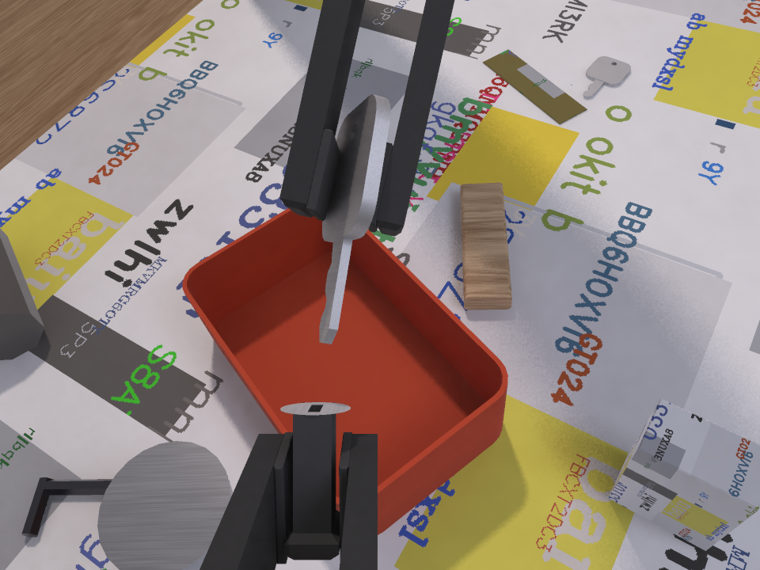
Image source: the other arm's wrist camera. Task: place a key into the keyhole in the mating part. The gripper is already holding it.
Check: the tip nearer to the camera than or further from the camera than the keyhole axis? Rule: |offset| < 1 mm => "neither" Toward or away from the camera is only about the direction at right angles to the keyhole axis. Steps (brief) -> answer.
Tip at (325, 343), keyhole at (315, 408)
Gap along the axis ≈ 12.9 mm
Pushed straight in, it lands at (325, 408)
Its miss has a component of 0.1 px further from the camera
Scale that way ≈ 0.9 px/mm
Offset = 0.1 / 0.9 = 0.1 mm
Final answer: neither
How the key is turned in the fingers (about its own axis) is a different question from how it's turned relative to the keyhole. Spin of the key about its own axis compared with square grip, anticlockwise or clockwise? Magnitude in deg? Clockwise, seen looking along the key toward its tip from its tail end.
Anticlockwise, 19 degrees
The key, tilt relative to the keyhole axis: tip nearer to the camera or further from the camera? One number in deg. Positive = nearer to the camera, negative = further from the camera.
3
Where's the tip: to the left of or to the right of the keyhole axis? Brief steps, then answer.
Tip at (325, 343), keyhole at (315, 408)
Gap along the axis ≈ 12.9 mm
Pushed straight in, it lands at (325, 408)
Its miss has a component of 9.8 px to the right
Scale that way ≈ 5.05 px/mm
Offset = 9.8 / 5.05 = 1.9 mm
Final answer: Right
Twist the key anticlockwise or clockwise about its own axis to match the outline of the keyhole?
Clockwise
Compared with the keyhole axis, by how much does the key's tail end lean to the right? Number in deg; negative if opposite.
9
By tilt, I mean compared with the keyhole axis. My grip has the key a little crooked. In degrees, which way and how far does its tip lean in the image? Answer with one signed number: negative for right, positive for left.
9°
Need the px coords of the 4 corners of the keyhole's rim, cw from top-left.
(311, 404), (323, 404), (319, 412), (307, 412)
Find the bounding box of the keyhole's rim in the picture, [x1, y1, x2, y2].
[307, 404, 323, 412]
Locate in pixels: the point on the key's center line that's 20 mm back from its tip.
(341, 244)
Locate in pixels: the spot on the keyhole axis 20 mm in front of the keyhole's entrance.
(315, 307)
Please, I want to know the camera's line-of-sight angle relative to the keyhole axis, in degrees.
80 degrees
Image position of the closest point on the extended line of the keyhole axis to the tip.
(315, 343)
